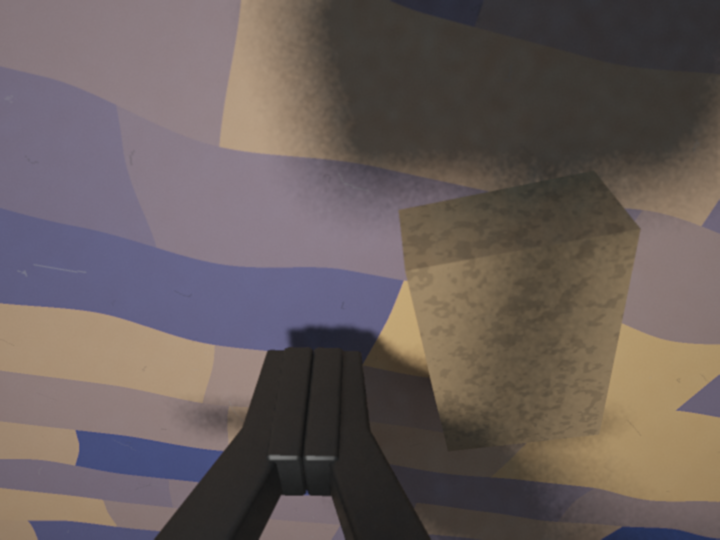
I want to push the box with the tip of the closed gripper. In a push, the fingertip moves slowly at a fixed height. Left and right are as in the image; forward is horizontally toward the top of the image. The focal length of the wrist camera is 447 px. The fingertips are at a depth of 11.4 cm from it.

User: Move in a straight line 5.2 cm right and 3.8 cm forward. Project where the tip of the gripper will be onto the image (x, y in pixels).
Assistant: (566, 253)

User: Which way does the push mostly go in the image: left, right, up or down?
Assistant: right

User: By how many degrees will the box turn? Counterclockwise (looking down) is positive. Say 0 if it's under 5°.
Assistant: -49

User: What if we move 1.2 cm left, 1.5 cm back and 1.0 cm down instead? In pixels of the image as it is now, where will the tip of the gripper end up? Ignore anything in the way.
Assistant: (280, 371)
